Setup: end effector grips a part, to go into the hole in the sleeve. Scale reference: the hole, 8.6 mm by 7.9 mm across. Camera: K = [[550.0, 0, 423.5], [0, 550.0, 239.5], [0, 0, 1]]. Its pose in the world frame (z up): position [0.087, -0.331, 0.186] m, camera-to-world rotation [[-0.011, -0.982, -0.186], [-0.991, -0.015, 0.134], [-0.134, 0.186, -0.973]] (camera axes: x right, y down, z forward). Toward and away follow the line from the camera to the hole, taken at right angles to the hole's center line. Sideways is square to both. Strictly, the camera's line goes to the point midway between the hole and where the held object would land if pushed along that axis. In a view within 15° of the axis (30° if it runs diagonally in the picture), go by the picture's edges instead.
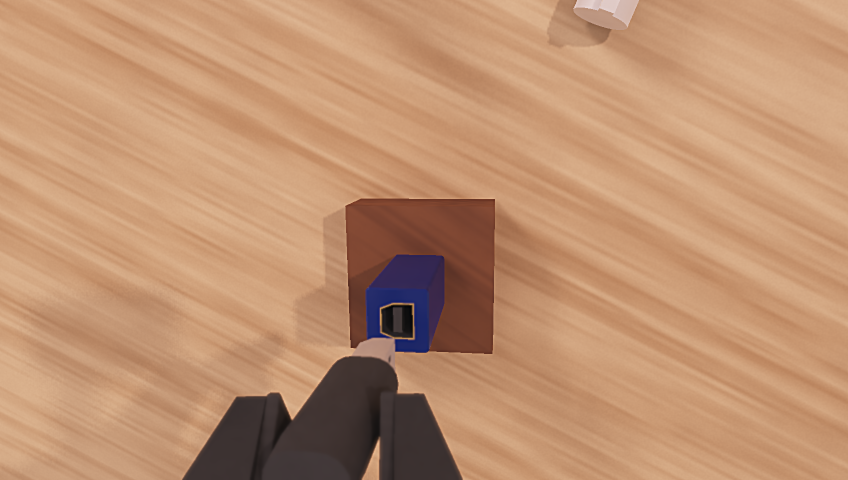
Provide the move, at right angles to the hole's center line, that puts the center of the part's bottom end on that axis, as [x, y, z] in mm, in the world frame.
[0.0, 0.0, 0.0]
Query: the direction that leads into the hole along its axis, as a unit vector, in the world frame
[0.00, 0.00, -1.00]
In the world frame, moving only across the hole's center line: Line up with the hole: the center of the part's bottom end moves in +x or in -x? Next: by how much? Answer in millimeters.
0 mm
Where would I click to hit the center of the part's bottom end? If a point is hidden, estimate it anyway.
(377, 355)
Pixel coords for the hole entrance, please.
(397, 321)
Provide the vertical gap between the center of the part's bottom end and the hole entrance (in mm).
22
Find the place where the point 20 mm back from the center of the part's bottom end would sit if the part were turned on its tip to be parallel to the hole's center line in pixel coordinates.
(352, 401)
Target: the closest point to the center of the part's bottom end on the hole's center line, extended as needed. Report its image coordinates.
(377, 355)
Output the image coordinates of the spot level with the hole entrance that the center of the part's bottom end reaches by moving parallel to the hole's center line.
(397, 321)
